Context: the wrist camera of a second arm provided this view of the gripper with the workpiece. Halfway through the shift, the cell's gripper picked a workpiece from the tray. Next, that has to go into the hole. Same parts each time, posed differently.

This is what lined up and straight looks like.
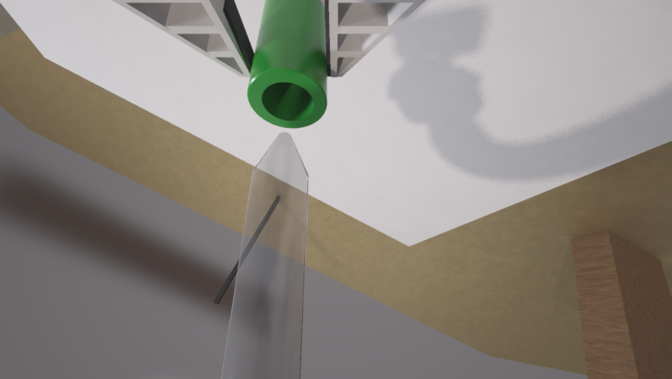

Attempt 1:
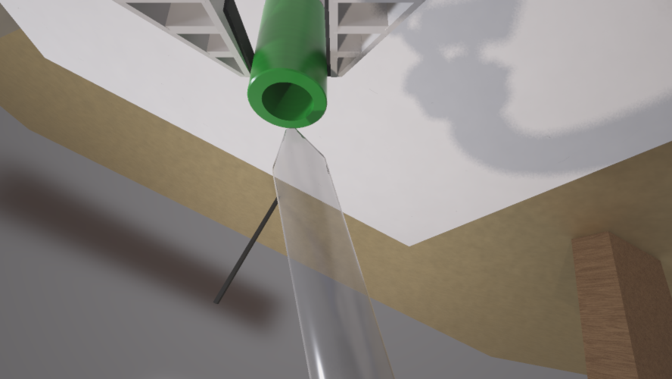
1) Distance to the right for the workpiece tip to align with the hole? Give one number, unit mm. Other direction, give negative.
-2

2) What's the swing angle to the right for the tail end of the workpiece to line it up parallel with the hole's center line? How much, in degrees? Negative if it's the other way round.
-14
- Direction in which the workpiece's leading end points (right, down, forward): [-0.26, -0.84, 0.47]
